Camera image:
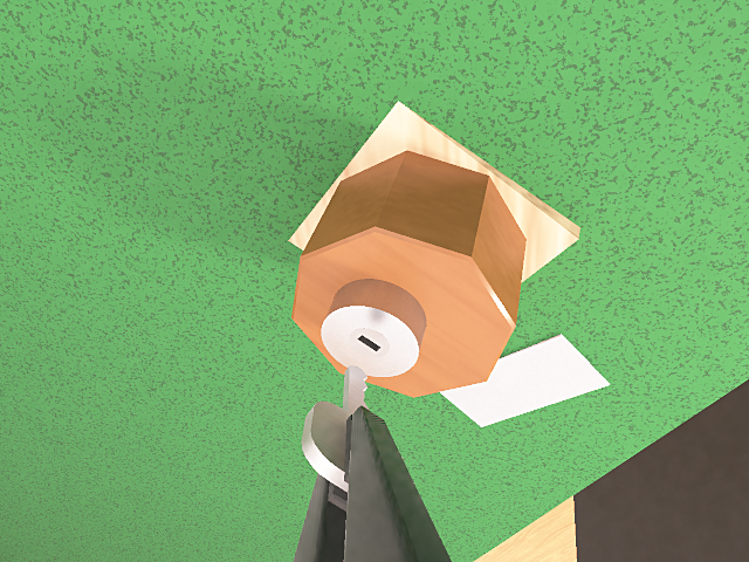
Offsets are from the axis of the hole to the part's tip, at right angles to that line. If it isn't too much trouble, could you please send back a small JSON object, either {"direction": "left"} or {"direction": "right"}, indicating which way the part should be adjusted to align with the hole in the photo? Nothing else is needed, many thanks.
{"direction": "right"}
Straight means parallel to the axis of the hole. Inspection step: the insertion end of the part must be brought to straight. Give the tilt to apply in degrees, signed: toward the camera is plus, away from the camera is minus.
29°
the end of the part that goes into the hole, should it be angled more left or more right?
right
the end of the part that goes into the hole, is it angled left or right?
left
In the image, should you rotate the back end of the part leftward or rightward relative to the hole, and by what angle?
Leftward, 8°
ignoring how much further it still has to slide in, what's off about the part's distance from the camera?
it's too far
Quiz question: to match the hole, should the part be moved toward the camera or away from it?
Toward it
